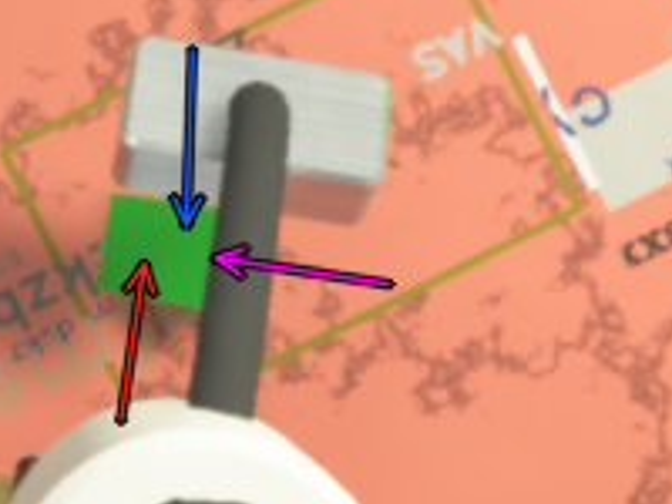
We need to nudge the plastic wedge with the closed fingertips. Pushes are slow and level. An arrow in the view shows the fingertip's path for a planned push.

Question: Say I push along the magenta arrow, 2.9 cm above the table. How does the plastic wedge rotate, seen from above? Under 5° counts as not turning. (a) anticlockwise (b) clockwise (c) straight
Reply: c
